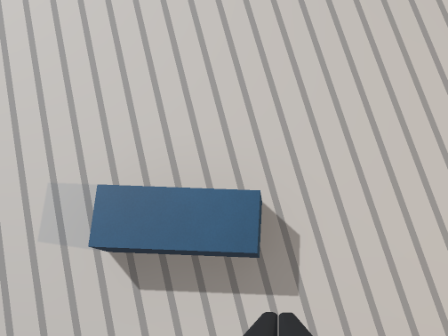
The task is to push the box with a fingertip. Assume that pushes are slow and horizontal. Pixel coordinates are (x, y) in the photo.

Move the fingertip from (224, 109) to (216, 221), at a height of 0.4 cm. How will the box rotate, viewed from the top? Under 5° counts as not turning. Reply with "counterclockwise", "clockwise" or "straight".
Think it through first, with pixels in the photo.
In the photo, it goes mostly down.
The center of mass is at (181, 222). Projected to the push's height, it's at (184, 225).
The push's line passes right of the center of mass.
Pushing down, right of the center of mass, turns it clockwise.
Answer: clockwise
